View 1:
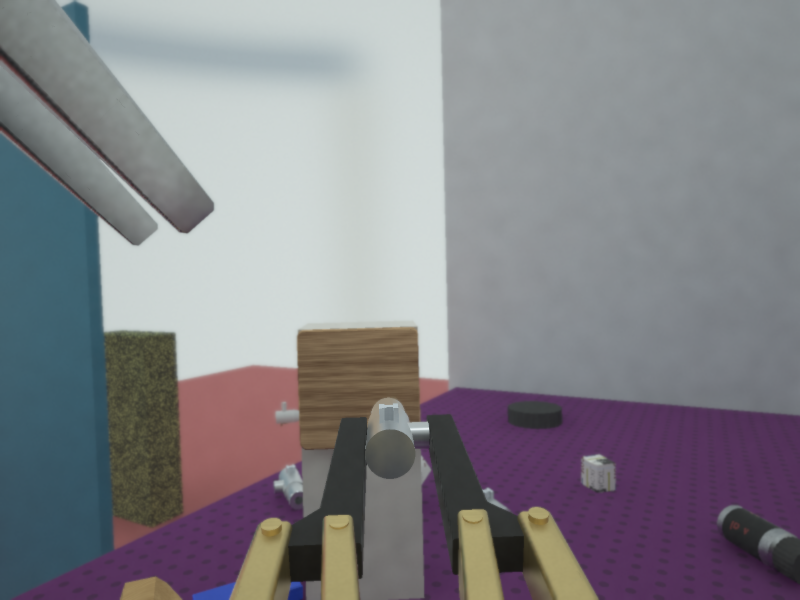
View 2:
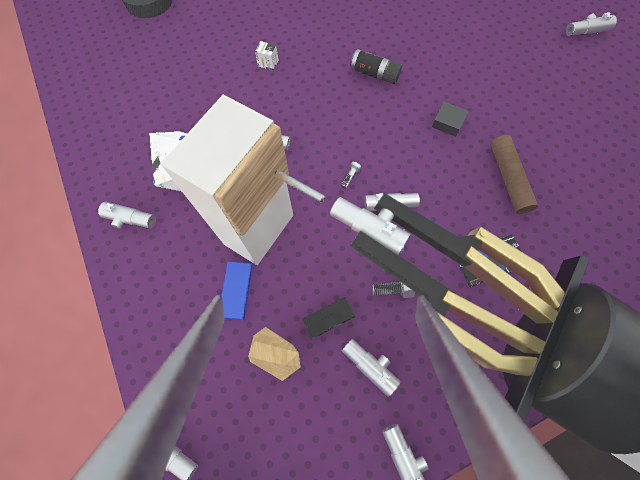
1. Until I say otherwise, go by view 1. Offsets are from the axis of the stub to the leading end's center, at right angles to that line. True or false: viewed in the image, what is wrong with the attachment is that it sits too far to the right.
False

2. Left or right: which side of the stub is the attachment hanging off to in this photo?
left

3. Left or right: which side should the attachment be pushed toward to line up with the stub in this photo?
right

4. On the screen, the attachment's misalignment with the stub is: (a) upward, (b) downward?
(a) upward
